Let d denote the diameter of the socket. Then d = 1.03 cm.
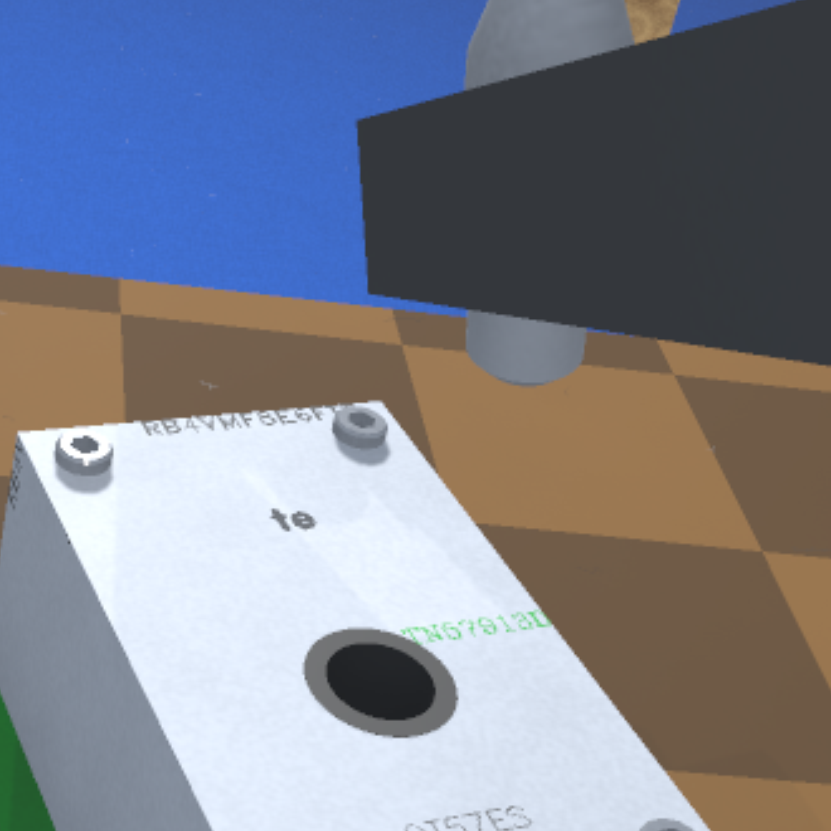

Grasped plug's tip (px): (522, 361)
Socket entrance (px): (380, 681)
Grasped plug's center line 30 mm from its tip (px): (554, 37)
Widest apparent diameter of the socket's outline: 113 px
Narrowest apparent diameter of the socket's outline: 72 px
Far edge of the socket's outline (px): (390, 647)
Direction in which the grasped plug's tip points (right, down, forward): [0.02, 0.85, 0.53]
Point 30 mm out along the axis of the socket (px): (453, 412)
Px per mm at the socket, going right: 11.0
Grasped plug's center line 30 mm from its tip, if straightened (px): (617, 30)
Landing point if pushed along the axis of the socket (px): (427, 694)
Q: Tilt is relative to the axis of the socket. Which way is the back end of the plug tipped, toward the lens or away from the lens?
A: Toward the lens
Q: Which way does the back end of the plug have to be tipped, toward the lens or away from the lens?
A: Away from the lens
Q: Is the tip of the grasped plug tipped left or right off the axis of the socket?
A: Right
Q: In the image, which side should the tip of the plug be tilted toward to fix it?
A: Left
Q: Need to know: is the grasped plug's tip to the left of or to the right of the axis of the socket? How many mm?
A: Right, 4.4 mm
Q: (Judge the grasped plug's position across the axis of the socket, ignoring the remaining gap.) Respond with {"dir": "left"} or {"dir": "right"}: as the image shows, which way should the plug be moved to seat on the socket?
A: {"dir": "left"}
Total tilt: 11 degrees
